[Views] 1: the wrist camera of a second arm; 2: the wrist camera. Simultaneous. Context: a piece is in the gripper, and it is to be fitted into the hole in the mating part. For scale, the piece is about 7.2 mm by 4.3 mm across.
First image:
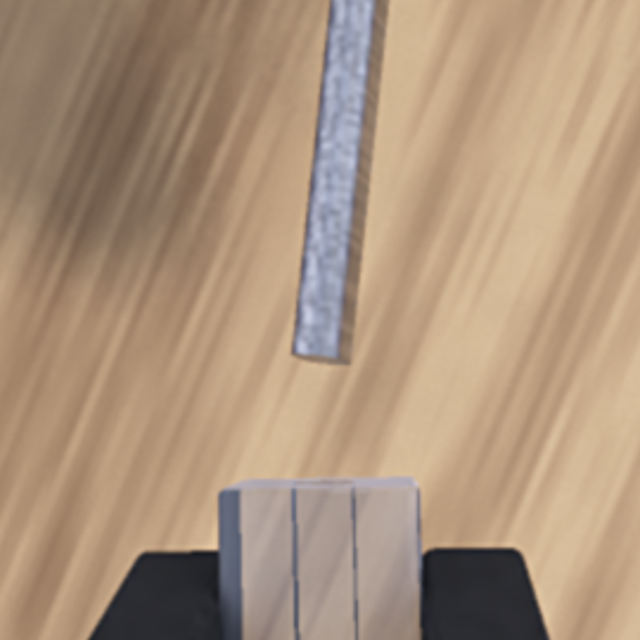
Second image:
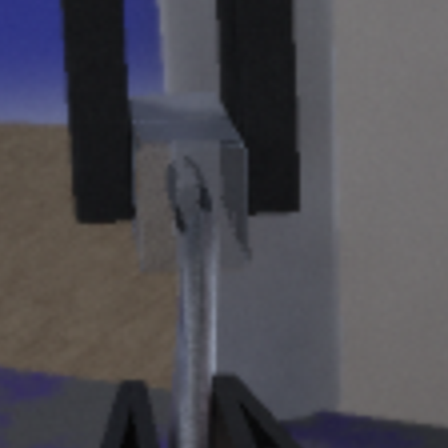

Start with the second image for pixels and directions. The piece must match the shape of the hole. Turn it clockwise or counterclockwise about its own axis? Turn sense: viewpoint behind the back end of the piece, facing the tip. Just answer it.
counterclockwise
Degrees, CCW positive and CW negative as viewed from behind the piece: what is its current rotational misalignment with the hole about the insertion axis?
-16°
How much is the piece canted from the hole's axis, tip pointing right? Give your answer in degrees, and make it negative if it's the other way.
8
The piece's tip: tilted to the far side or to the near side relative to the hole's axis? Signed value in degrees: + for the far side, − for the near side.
-2
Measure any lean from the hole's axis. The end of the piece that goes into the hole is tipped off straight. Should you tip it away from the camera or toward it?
away
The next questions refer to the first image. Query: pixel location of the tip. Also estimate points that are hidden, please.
(321, 359)
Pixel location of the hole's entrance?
(323, 482)
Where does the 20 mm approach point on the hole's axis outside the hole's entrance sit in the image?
(318, 251)
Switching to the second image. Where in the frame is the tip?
(200, 234)
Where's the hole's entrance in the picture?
(193, 211)
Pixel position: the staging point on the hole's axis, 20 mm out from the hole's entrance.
(208, 255)
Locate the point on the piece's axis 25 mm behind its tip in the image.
(197, 310)
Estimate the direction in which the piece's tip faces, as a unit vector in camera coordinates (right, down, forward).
[0.00, -0.43, 0.90]
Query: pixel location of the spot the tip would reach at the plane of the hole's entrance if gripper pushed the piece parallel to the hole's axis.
(193, 212)
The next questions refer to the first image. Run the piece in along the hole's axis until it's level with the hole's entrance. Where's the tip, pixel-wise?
(323, 482)
